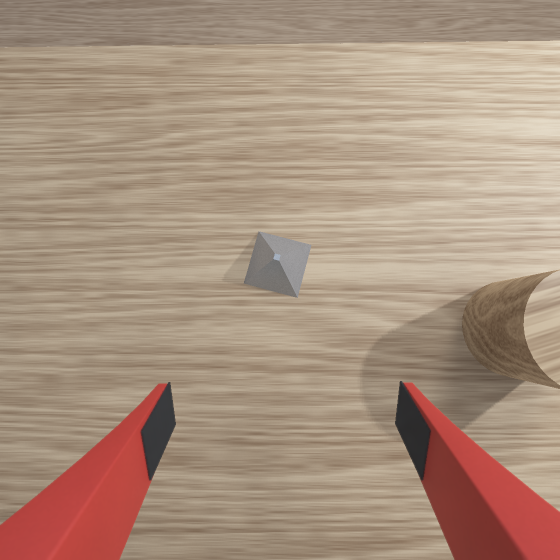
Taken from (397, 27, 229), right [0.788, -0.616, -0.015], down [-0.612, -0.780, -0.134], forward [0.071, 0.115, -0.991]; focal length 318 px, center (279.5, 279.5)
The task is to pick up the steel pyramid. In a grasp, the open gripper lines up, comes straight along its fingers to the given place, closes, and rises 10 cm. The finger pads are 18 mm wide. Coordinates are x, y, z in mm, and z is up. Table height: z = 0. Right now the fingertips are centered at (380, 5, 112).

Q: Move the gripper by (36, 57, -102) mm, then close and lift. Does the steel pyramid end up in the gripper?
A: No

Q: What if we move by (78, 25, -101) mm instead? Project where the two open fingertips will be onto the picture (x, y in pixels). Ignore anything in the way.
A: (294, 265) and (408, 264)

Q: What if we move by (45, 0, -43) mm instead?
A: (275, 324) and (435, 323)

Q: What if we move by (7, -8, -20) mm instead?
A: (214, 396) and (406, 395)

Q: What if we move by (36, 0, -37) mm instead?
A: (262, 335) and (428, 334)

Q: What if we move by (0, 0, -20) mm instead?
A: (190, 391) and (380, 390)

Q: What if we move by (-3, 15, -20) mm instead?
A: (163, 367) and (351, 366)

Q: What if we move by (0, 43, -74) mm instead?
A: (175, 313) and (306, 312)
